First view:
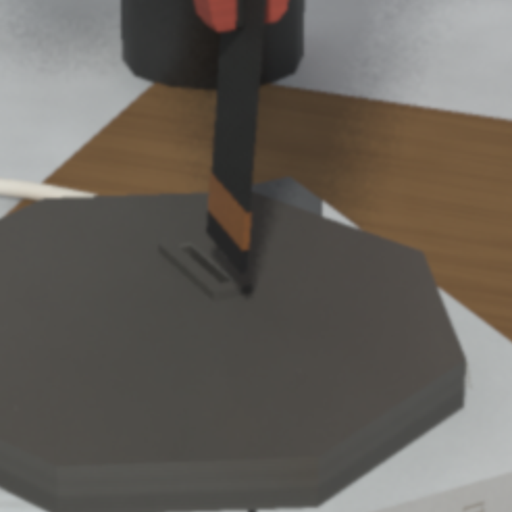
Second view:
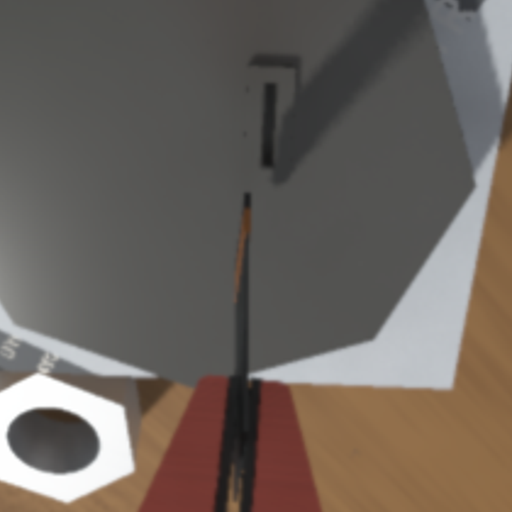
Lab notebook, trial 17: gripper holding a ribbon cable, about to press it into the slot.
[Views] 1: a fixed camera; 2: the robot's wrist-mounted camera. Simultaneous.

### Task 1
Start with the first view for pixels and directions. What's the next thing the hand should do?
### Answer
Swing the ribbon cable's tail end 3 degrees to the left and 3 degrees further from the camera, pivoting on its leading end. Twist it 5 degrees anticlockwise, as seen from its tail end. Shift the ribbon cable 3.1 mm to the left and 13.3 mm further from the camera. Then push it straight in.

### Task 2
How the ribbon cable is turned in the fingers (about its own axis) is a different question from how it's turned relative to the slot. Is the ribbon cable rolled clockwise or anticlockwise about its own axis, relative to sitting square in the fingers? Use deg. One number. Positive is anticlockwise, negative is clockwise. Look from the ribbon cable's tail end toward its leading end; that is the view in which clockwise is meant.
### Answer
-3
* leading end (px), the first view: (226, 252)
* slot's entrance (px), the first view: (205, 262)
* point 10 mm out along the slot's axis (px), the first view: (205, 203)
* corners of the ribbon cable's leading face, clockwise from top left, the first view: (206, 232), (212, 231), (246, 273), (240, 274)
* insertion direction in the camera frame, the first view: [0.01, 0.94, 0.35]
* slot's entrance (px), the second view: (269, 126)
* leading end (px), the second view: (242, 228)
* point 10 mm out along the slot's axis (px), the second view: (268, 158)
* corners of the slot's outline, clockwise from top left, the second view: (265, 83), (277, 84), (273, 167), (261, 167)
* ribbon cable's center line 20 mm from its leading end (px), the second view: (241, 311)
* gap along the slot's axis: 8.3 mm
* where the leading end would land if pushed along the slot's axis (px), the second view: (244, 200)
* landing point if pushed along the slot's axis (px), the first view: (225, 302)

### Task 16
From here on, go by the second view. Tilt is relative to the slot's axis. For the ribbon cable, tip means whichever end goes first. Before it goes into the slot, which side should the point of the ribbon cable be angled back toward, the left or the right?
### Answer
It should be angled back toward the right.
